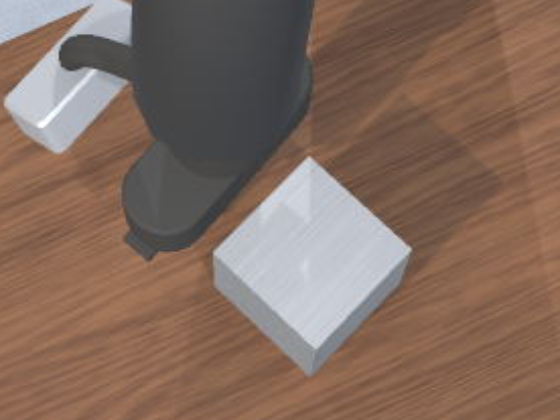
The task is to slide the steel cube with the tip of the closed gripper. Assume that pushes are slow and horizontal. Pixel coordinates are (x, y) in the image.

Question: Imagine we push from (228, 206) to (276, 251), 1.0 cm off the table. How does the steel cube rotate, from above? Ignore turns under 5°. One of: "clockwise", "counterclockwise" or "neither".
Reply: neither
